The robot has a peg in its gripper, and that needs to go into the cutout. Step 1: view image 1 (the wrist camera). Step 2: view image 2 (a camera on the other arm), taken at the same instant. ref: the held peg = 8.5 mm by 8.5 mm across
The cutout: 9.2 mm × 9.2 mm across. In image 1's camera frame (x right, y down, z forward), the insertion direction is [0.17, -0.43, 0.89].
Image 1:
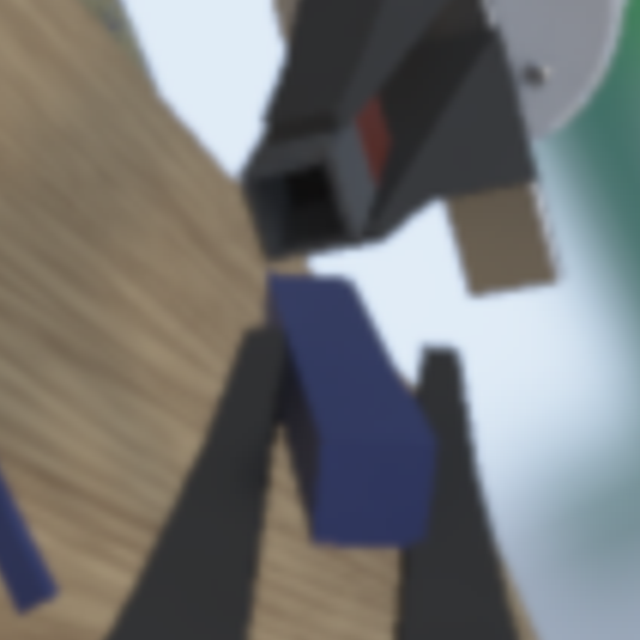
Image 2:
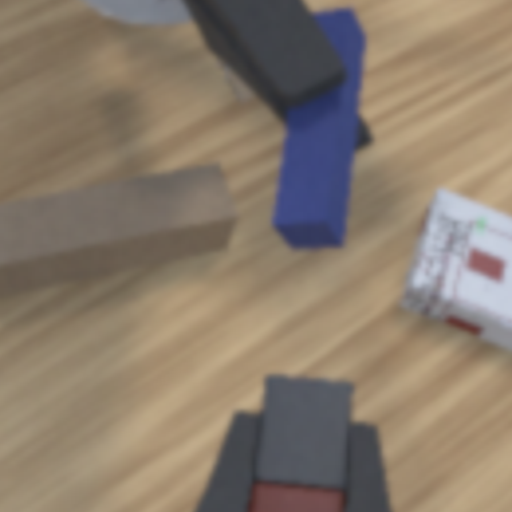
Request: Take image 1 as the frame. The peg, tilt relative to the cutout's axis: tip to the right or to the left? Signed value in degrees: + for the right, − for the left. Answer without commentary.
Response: -12

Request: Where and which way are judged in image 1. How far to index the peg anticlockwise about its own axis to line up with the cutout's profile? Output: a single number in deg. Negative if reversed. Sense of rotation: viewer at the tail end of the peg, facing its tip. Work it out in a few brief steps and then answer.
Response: Across its tip, its midline runs from x=262, y=313 to x=348, y=317
Matched to the cutout, that would run from x=264, y=329 to x=346, y=302
So it's rolled about 22° clockwise
So: 22

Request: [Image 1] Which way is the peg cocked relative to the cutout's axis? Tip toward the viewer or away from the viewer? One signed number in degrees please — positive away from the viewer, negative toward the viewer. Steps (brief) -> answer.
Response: Tip at x=305, y=315
30 mm back along its center line: x=351, y=436
If it were straight, that would be at x=251, y=470
The difference has a component of 60.1 px toward the viewer
At about 10.74 px/mm, that's 60.1 / 10.74 = 5.6 mm
Its tail end leans asin(5.6 / 30) = 11° that way, so its tip points away from the viewer
So: 11

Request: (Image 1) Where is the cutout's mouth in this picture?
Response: x=298, y=208

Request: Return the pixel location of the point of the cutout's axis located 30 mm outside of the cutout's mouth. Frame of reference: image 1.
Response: x=251, y=318

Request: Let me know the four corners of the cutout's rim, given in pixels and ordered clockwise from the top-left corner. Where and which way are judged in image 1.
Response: x=248, y=180, x=324, y=162, x=347, y=236, x=272, y=253

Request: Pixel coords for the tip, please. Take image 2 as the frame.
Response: x=308, y=236

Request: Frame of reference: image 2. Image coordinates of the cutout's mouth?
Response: x=307, y=400

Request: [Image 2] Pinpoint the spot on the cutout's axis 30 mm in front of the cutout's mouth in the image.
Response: x=323, y=241

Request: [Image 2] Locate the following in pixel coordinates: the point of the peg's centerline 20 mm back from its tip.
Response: x=322, y=126

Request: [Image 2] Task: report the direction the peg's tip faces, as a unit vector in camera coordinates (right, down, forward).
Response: [-0.12, 0.95, -0.27]

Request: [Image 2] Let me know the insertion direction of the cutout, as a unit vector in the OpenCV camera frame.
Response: [-0.09, 0.84, -0.54]

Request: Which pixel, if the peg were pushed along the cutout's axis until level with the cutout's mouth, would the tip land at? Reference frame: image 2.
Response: x=292, y=380

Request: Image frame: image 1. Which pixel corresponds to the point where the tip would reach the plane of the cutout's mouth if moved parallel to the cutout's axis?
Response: x=339, y=218
